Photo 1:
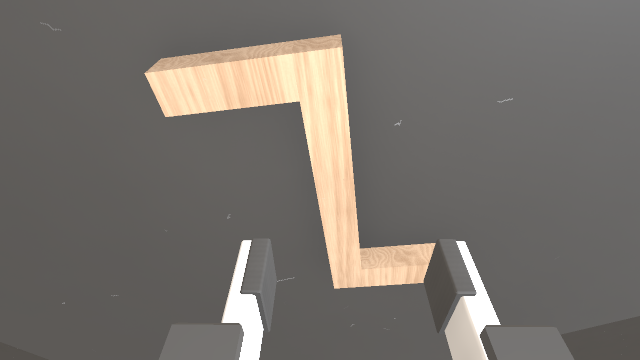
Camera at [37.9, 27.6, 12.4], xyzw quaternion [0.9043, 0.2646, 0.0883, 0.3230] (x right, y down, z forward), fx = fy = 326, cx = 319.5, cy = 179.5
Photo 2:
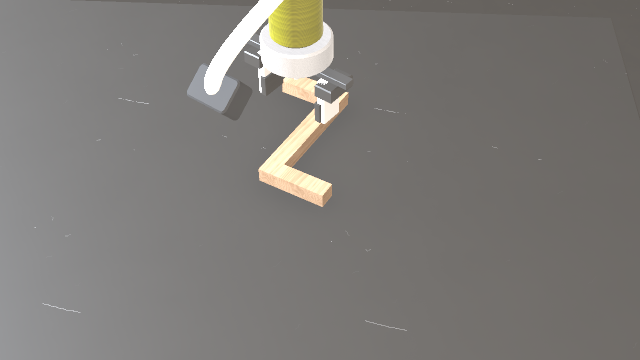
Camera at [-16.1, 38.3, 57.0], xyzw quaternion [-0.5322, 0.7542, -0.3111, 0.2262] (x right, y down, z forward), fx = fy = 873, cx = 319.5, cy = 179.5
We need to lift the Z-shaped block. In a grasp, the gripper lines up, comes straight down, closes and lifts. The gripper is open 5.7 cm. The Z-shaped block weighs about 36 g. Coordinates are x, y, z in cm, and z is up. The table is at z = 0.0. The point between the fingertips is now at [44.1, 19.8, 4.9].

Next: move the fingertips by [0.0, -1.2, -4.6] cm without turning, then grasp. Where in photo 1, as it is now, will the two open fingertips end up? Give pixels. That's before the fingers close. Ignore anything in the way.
[274, 197] and [389, 198]

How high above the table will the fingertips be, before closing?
0.4 cm

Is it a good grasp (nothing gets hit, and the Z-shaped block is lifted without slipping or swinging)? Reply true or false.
true

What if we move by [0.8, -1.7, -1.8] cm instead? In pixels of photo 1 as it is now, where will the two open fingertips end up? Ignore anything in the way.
[277, 254] and [405, 254]

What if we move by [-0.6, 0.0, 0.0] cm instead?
[259, 254] and [417, 255]
